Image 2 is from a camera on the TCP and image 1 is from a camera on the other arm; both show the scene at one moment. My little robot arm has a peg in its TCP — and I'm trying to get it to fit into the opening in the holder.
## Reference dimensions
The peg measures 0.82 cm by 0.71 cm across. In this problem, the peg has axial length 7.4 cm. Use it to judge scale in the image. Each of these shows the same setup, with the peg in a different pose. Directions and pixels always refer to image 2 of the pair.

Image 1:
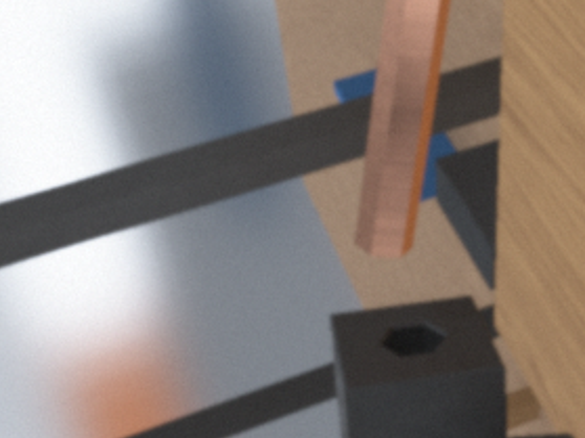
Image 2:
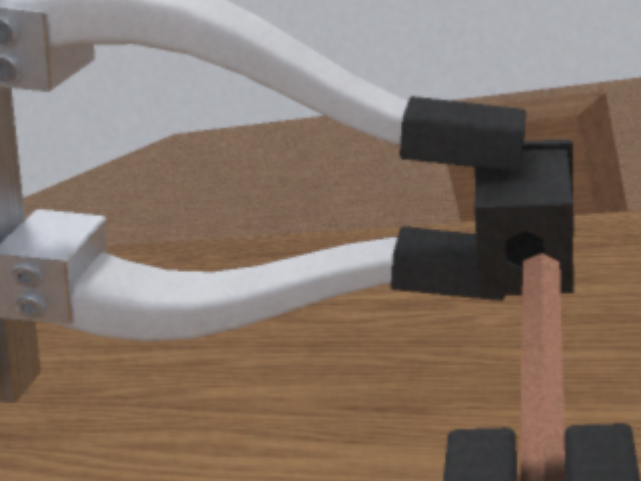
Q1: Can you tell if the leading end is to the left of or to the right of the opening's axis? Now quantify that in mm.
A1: 3.2 mm right
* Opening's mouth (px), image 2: x=525, y=251

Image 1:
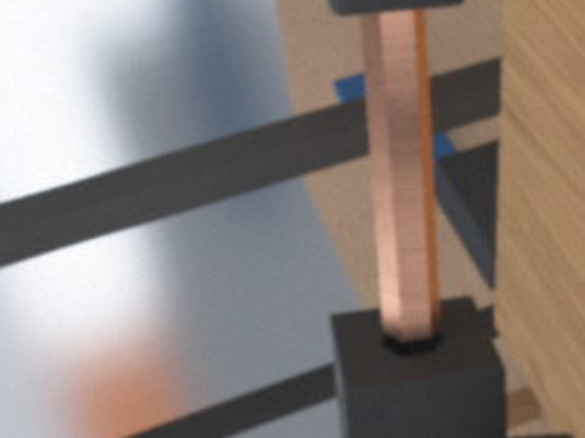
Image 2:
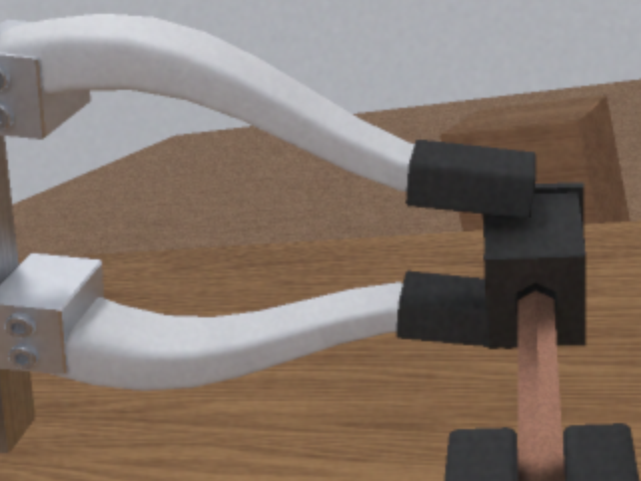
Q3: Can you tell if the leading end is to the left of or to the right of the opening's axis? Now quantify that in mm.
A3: 0.0 mm
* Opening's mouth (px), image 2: x=536, y=303

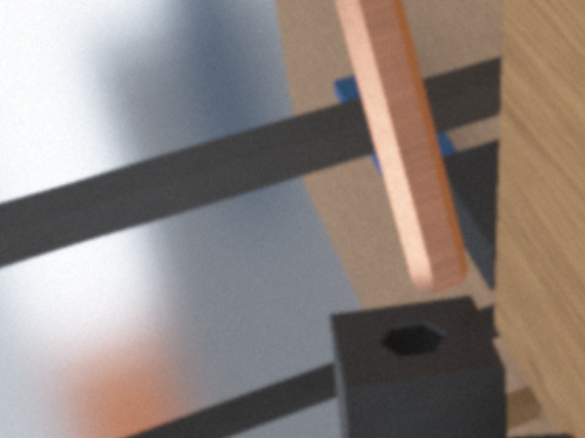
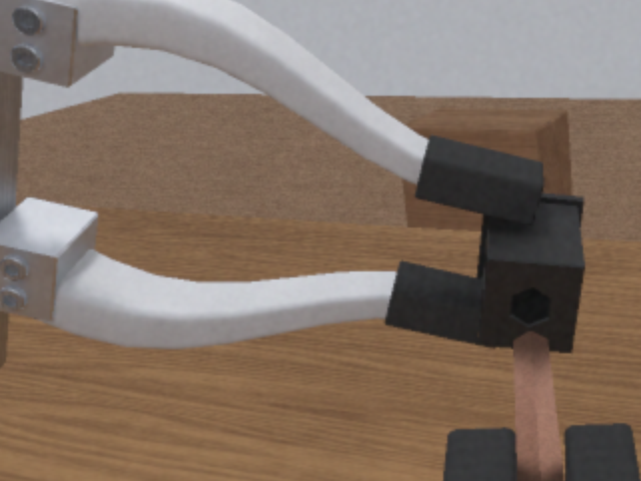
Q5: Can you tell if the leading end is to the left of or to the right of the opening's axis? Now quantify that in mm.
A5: 0.1 mm left
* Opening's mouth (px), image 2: x=530, y=307
